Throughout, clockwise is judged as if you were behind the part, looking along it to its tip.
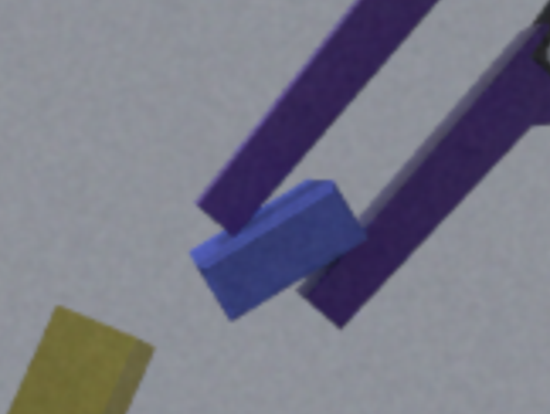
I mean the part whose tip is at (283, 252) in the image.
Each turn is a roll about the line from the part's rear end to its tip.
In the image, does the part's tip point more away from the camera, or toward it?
Toward
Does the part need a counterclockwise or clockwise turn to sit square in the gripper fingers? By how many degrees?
Clockwise, 18 degrees
